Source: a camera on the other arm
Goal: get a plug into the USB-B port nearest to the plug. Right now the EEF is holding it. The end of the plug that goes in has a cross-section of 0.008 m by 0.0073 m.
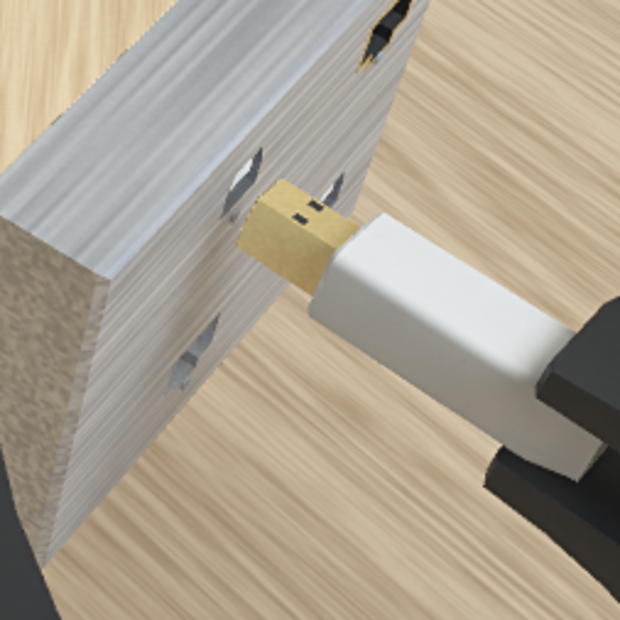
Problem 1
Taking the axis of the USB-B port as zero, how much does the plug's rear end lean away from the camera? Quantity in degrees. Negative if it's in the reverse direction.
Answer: -2
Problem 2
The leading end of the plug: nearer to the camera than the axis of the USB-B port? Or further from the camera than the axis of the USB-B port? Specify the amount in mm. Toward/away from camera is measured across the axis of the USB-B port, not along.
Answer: 1.7 mm nearer
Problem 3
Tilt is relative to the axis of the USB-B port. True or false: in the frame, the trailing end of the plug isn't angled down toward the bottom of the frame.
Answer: False
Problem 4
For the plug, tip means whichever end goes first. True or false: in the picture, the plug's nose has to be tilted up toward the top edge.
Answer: False
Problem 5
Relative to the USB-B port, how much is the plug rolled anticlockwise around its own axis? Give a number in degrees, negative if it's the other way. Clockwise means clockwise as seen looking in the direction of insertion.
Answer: -8
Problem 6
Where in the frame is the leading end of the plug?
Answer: (260, 209)
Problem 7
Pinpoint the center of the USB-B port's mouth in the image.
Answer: (243, 181)
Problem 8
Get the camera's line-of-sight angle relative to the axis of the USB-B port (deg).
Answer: 77
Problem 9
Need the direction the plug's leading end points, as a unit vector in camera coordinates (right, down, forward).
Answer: [-0.73, -0.55, 0.39]
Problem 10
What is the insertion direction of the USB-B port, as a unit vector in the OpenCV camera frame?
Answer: [-0.77, -0.51, 0.37]
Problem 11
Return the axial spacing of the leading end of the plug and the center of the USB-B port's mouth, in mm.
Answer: 4.0
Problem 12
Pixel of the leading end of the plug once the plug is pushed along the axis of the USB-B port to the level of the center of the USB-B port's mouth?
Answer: (232, 193)
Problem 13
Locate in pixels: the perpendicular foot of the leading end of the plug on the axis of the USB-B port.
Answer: (271, 196)
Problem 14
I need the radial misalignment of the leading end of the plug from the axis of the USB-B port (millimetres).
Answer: 2.6
